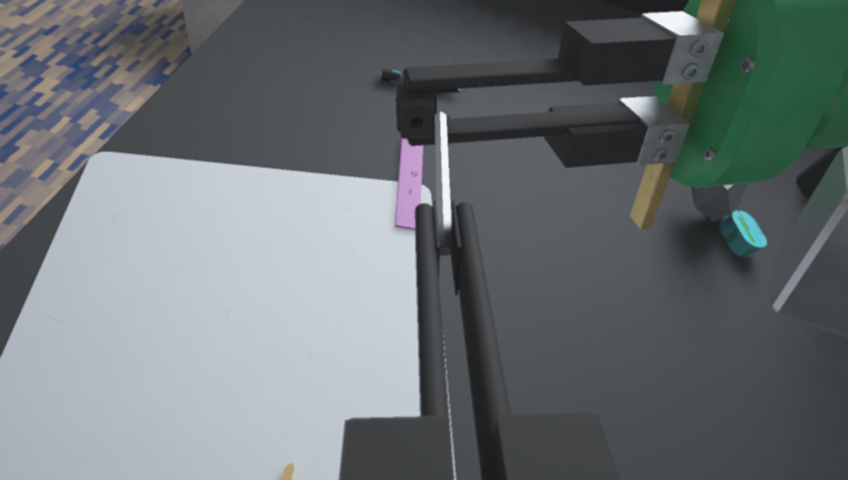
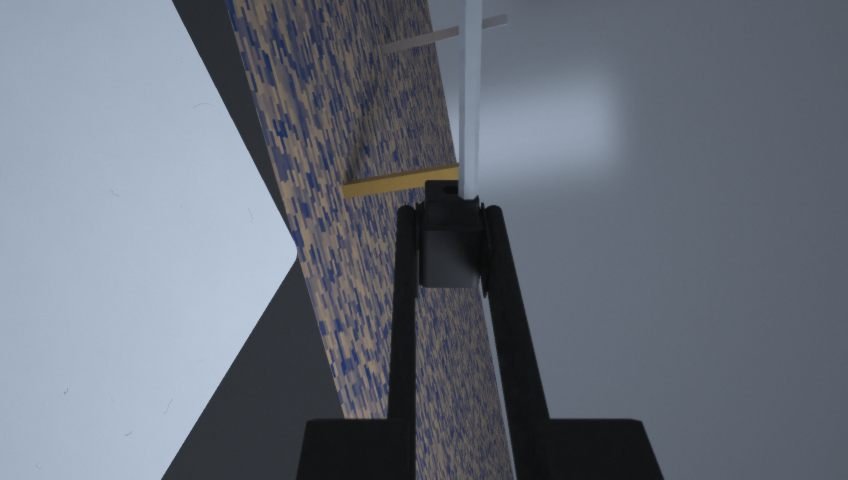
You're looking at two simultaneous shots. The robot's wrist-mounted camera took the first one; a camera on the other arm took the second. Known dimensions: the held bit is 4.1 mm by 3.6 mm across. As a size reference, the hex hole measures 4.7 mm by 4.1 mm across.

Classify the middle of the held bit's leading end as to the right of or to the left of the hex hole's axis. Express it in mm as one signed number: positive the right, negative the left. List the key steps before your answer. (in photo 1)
Tip at (440, 117), hex hole at (416, 122)
Gap along the axis ≈ 2.3 mm
Pushed straight in, it lands at (439, 114)
Its miss has a component of 23.7 px to the right
Scale that way ≈ 2.88 px/mm
Offset = 23.7 / 2.88 = 8.2 mm
Answer: 8.2

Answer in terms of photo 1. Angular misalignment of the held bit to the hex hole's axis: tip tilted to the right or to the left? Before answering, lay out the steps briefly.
Tip at (440, 117)
50 mm back along its center line: (443, 206)
If it were straight, that would be at (451, 200)
The difference has a component of 8.5 px to the left
At about 3.77 px/mm, that's 8.5 / 3.77 = 2.3 mm
Its tail end leans asin(2.3 / 50) = 3° that way, so its tip points to the right
Answer: right

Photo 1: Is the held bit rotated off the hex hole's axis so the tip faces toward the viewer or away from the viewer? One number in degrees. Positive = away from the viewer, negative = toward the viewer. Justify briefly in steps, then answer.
If it were straight, the held bit would be seen about 26° from end-on
It's seen about 28° from end-on
Its tail end leans 28 - 26 = 2° away from the viewer, so its tip points toward the viewer
Answer: -2

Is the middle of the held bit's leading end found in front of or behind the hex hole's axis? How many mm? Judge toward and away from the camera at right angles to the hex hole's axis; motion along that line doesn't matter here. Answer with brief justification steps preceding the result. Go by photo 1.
Photo 1: tip at (440, 117), hex hole at (416, 122)
Photo 2: tip at (468, 196), hex hole at (451, 189)
Let g be the gap along the axis, d the offset away from photo 1's camera, and s the offset to the right in photo 1
s ≈ 8.2 mm
In photo 1 it looks -1.5 mm out along the axis: 0.44 g + 0.9 d - 0.05 s = -1.5
In photo 2 it looks -1.3 mm out along the axis: 0.9 g - 0.07 d - 0.44 s = -1.3
Solving: g = 2.4 mm, d = -2.4 mm
Answer: in front, 2.4 mm

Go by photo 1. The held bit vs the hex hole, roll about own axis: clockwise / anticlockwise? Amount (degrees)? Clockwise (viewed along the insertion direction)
0 degrees
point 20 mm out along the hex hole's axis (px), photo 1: (418, 151)
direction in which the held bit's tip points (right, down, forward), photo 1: [0.02, -0.67, 0.74]
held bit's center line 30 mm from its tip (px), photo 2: (470, 51)
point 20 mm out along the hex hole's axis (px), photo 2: (454, 105)
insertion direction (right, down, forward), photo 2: [0.00, 0.84, 0.54]
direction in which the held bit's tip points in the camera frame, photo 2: [0.04, 0.87, 0.50]
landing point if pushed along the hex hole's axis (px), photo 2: (467, 205)

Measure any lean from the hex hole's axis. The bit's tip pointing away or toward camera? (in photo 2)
toward

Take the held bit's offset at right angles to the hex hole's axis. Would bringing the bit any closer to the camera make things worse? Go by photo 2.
Yes
